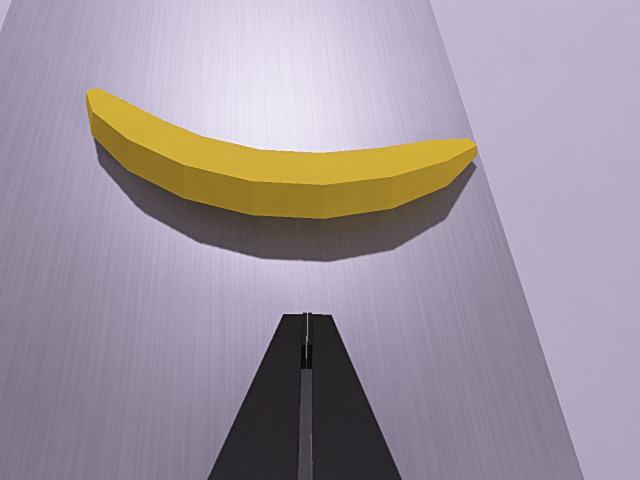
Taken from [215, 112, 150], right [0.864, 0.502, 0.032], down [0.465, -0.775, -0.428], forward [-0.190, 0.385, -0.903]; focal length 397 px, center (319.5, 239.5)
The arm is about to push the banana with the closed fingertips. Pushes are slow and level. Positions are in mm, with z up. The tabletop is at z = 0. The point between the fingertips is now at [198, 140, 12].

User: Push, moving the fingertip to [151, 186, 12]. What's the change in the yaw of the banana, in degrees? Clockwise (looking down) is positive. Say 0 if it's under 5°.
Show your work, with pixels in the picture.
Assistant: The push goes from [307, 324] to [266, 173].
In the picture, it goes mostly up.
The center of mass is at [264, 165].
The push's line passes through the center of mass.
Pushing up, through the center of mass, slides it with almost no turn.
Answer: 0
